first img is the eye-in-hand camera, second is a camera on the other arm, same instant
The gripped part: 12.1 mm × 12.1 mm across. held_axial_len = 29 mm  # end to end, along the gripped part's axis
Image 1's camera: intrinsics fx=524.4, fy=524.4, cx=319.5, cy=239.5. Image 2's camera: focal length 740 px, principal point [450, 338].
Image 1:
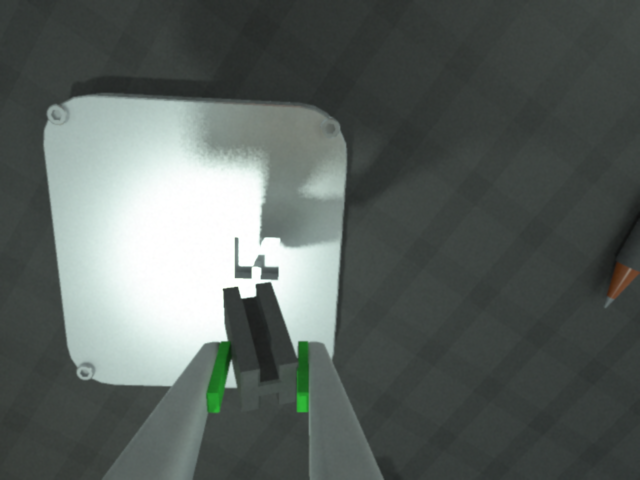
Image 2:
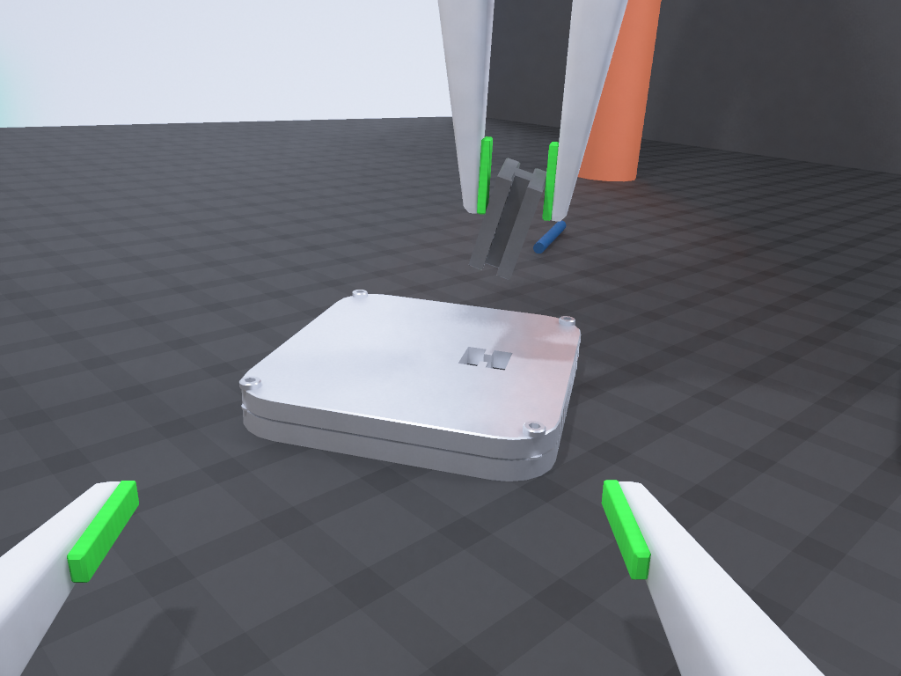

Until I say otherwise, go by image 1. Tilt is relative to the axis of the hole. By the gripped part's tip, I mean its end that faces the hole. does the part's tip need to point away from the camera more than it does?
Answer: yes
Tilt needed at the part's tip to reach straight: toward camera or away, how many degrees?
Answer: Away, 11°
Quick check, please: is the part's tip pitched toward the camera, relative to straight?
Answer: Yes
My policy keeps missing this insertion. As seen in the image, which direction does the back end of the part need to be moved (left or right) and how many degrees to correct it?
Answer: Left, 18 degrees
